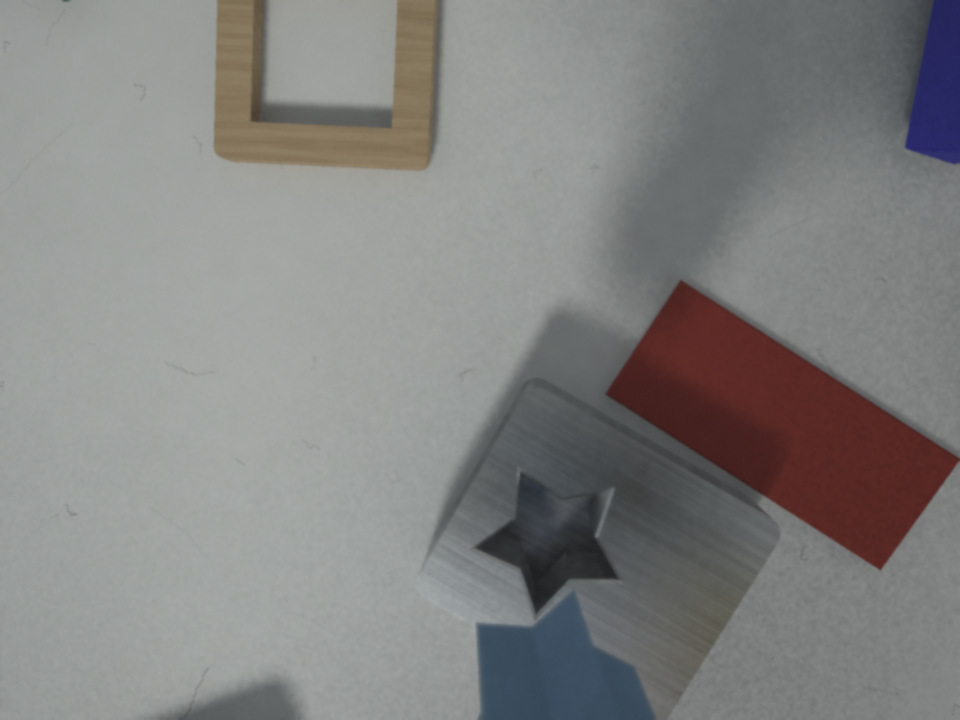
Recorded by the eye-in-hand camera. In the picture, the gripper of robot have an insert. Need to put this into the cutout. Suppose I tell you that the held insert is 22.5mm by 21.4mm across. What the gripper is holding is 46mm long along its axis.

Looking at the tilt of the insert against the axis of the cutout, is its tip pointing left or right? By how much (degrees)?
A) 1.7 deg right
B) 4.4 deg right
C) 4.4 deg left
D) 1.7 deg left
C
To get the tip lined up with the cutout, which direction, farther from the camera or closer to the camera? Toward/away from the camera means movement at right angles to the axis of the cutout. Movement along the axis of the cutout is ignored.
closer
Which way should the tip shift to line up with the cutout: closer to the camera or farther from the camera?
closer
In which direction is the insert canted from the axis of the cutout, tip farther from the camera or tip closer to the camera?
closer
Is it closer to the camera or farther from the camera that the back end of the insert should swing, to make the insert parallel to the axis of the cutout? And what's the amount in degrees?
3.3 deg closer
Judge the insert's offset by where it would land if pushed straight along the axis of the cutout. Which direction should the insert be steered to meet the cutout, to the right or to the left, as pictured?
It should be steered to the right.
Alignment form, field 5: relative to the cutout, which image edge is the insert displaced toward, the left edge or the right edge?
Left edge
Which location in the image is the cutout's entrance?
[552, 542]
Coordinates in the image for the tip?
[546, 664]
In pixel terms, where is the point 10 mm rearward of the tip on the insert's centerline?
[554, 704]
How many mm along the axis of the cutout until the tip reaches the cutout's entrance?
43.9 mm
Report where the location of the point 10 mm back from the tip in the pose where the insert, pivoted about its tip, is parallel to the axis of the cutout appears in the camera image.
[548, 700]
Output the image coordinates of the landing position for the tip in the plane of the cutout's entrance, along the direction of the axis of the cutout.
[540, 560]
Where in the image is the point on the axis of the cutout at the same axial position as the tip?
[562, 639]
